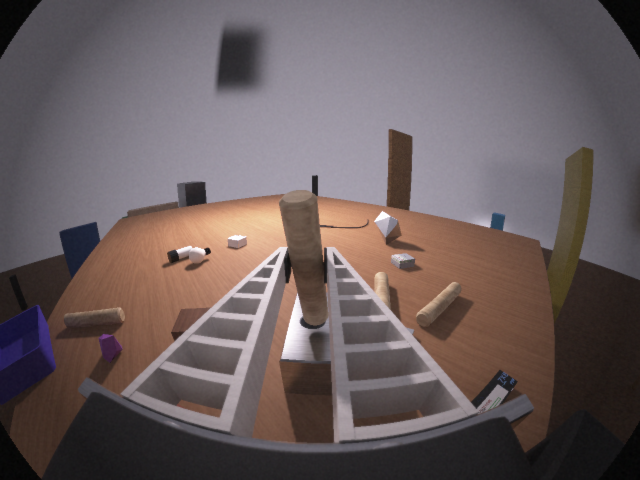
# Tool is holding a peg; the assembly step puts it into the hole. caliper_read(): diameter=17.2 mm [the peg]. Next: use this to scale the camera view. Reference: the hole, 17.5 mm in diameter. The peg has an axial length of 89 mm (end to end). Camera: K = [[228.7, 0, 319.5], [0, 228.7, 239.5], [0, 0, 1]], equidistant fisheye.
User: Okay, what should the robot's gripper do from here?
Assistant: Tilt the peg's back end 5° right and 18° away from the camera, pivoting on its lower end. Shift the peg 0.0024 m left and 0.0042 m away from the camera. Then slide it straight in.
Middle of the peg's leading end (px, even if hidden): [316, 316]
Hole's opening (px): [312, 320]
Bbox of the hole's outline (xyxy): [300, 313, 324, 328]
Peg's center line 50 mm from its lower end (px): [307, 262]
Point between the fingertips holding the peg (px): [307, 259]
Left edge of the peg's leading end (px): [306, 317]
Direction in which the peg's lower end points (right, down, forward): [0.08, 0.81, 0.58]

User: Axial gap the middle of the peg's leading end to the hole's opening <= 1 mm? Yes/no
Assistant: No
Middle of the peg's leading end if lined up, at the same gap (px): [312, 312]
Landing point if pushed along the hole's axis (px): [316, 324]
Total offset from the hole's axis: 0.0049 m
